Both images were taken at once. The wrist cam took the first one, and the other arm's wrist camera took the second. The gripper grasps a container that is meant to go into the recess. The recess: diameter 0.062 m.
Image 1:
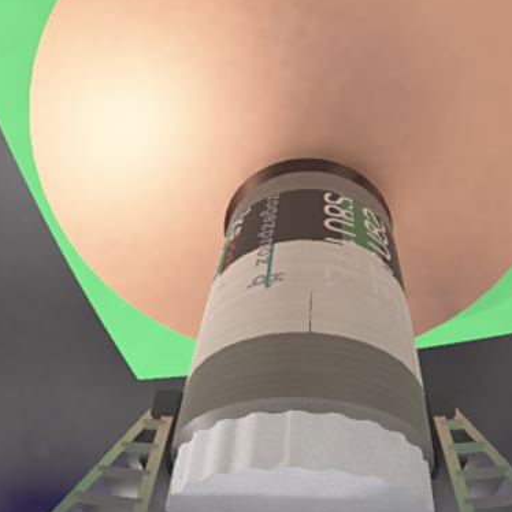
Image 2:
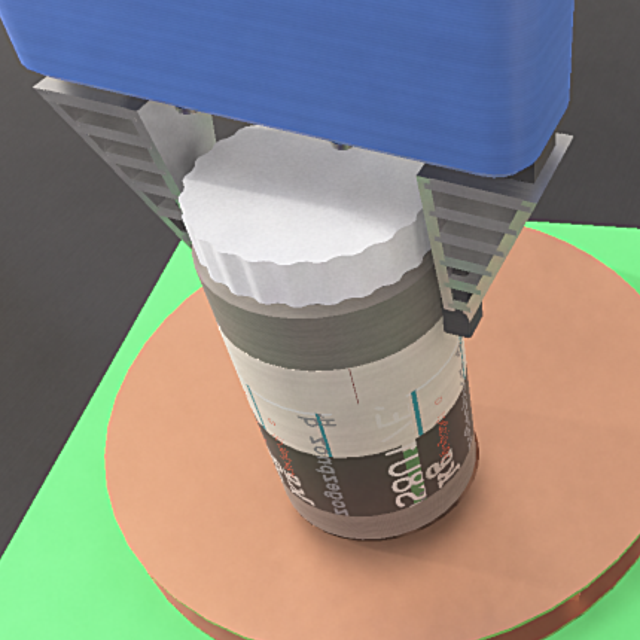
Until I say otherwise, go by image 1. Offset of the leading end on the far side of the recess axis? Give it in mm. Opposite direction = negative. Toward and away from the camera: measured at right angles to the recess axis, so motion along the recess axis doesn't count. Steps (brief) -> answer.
Image 1: leading end at (310, 243), recess at (307, 235)
Image 2: leading end at (381, 460), recess at (382, 457)
Let g be the gap along the axis, d the offset away from image 1's camera, and s the offset to the right in image 1
s ≈ 0.9 mm
In image 1 it looks 2.9 mm out along the axis: 0.56 g + 0.83 d = 2.9
In image 2 it looks -0.7 mm out along the axis: 0.61 g - 0.63 d - 0.47 s = -0.7
Solving: g = 1.9 mm, d = 2.2 mm
=> 2.2
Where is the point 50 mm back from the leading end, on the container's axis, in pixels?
(306, 343)
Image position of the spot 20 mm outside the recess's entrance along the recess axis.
(306, 268)
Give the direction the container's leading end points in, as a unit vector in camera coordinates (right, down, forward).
[0.03, -0.60, 0.80]
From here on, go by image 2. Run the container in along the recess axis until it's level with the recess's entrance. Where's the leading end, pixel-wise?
(381, 464)
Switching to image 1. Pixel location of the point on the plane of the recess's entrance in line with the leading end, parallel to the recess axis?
(310, 240)
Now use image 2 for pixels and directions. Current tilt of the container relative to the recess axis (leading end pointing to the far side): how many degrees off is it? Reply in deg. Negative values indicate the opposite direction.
0
